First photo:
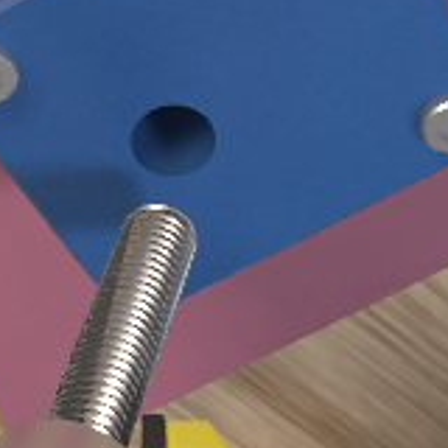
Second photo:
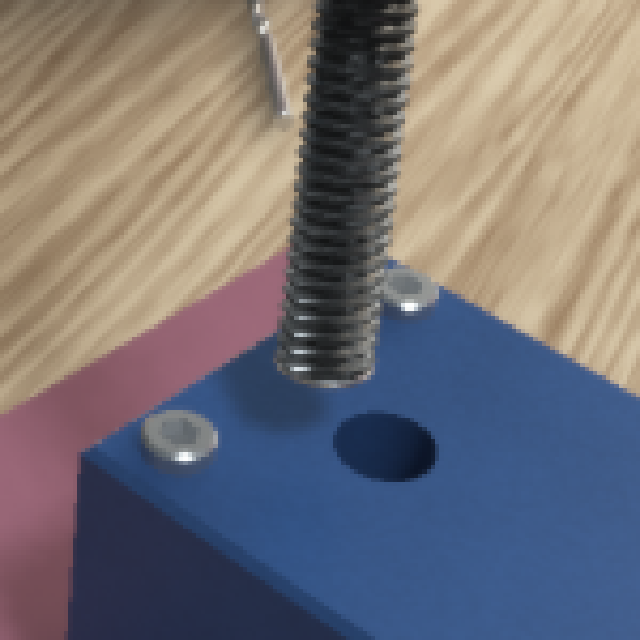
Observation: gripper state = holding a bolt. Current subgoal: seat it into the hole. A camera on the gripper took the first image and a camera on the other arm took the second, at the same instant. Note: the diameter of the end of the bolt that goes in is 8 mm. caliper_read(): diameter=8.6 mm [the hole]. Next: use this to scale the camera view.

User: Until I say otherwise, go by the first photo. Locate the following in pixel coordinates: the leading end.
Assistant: [161, 235]
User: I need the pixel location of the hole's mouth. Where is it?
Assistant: [173, 141]
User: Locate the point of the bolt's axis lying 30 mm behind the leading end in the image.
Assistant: [95, 409]
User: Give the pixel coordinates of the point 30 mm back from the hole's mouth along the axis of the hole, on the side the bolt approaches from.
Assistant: [181, 323]
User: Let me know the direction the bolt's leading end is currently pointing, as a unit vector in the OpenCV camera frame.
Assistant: [0.23, -0.60, 0.77]
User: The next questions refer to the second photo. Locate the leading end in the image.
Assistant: [323, 368]
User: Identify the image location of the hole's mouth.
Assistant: [385, 446]
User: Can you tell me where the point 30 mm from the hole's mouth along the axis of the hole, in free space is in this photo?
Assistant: [447, 130]
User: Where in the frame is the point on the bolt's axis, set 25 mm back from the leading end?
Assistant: [360, 60]
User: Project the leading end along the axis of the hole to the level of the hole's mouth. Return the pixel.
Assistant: [310, 444]
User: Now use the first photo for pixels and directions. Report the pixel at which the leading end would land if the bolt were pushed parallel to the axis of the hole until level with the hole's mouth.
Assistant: [159, 190]
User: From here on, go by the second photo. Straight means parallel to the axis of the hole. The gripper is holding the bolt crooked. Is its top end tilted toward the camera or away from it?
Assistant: away
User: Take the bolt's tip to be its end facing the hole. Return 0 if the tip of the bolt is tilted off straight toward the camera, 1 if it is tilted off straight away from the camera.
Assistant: 0
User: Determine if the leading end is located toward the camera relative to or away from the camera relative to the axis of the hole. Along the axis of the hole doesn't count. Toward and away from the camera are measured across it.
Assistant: toward
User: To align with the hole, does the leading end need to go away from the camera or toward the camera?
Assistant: away
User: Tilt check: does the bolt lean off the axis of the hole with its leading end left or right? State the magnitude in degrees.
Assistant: right, 3°
